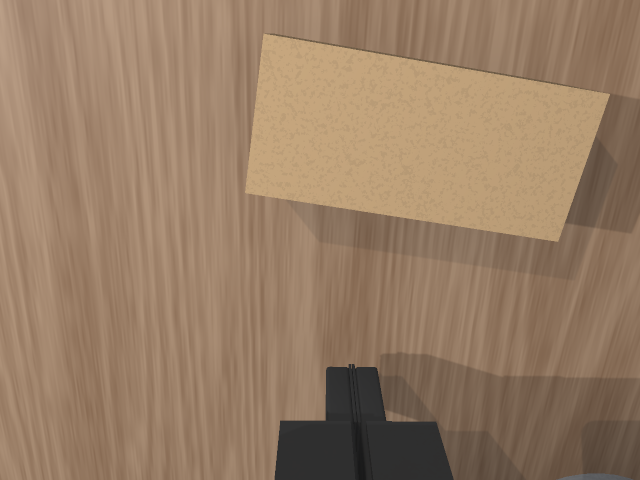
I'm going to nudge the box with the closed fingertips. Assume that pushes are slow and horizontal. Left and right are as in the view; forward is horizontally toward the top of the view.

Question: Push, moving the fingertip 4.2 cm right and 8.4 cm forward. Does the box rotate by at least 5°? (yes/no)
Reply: yes
